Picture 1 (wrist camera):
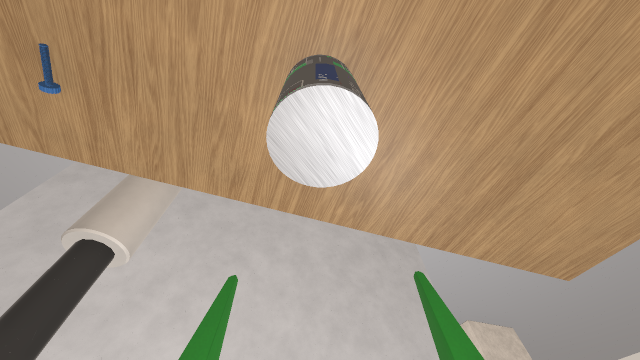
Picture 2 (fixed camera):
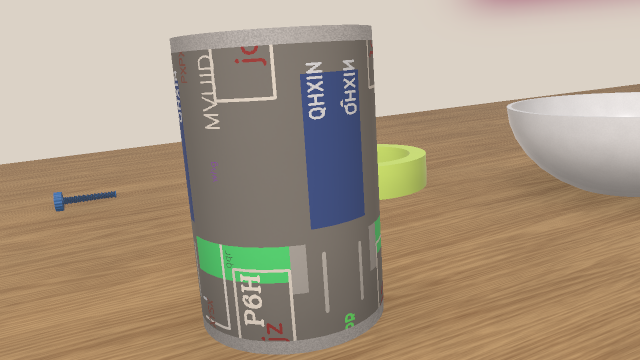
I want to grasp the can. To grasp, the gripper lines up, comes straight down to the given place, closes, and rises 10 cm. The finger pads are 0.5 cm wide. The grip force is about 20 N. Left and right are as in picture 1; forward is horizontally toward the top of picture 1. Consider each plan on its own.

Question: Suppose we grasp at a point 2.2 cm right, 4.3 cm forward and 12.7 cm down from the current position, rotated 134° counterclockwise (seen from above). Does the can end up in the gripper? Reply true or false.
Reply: false

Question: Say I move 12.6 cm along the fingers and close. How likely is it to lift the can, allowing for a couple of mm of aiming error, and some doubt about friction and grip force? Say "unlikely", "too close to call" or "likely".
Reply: too close to call

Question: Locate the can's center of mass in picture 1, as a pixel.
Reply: (321, 113)
